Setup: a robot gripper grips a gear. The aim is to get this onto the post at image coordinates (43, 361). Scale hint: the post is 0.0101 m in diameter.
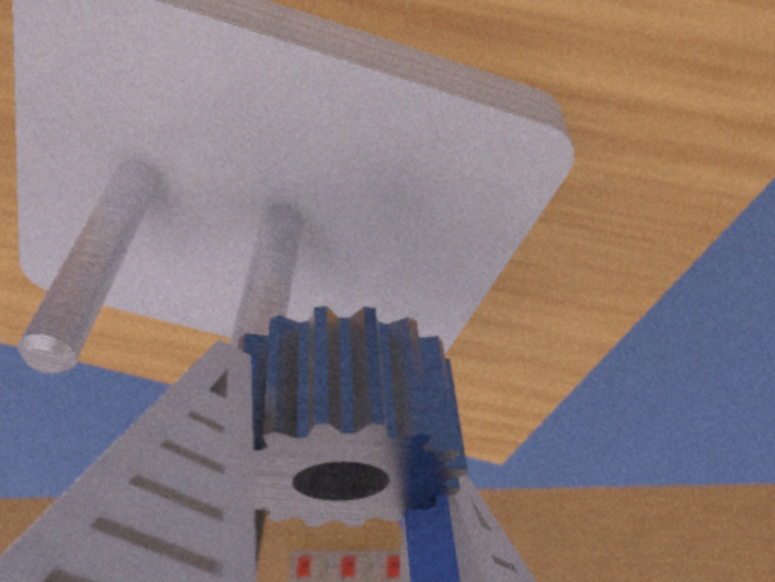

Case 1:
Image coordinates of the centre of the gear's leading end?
(337, 372)
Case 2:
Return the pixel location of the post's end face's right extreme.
(62, 366)
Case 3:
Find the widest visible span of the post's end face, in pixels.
40
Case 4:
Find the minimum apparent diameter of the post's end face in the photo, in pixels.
21
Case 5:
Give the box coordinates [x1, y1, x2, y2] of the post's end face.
[23, 349, 62, 373]
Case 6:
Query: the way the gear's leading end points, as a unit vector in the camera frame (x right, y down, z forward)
[-0.02, -0.73, 0.68]
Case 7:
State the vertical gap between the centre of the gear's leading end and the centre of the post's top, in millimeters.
9
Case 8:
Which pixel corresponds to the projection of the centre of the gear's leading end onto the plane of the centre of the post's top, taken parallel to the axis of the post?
(342, 326)
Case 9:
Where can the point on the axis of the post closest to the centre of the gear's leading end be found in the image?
(21, 403)
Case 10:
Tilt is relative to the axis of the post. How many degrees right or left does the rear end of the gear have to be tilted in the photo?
7° left.
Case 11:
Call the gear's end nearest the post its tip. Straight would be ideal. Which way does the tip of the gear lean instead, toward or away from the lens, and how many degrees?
Toward the lens, 4°
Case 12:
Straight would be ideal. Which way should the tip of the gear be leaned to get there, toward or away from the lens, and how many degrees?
Away from the lens, 4°
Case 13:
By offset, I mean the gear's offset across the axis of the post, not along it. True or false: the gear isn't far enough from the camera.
True
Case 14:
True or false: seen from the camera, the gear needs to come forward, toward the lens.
False
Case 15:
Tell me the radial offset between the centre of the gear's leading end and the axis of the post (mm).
53
